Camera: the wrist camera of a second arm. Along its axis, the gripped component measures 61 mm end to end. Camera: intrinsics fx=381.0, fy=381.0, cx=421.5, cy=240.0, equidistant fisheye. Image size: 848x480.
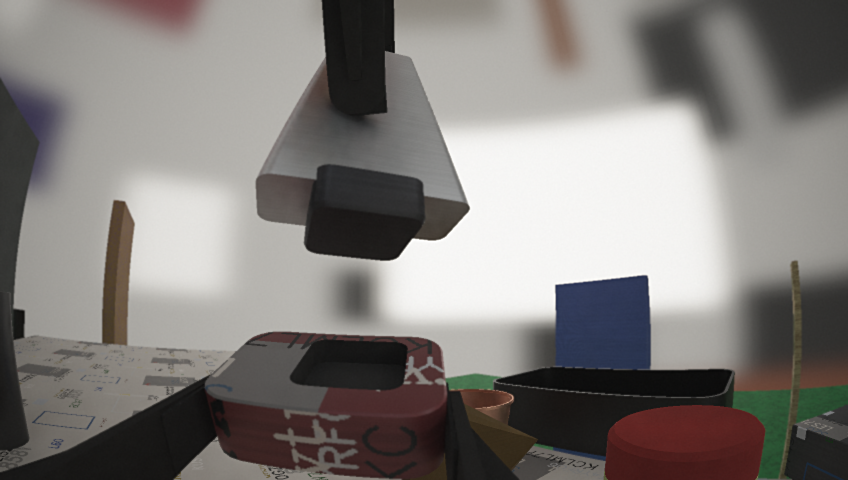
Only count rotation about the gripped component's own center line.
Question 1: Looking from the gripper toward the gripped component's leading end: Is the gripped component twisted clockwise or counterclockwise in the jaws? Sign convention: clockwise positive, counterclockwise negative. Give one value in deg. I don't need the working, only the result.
-22.4

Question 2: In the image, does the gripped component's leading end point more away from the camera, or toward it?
Toward

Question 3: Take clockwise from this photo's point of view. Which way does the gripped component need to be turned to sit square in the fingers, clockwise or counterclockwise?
Counterclockwise
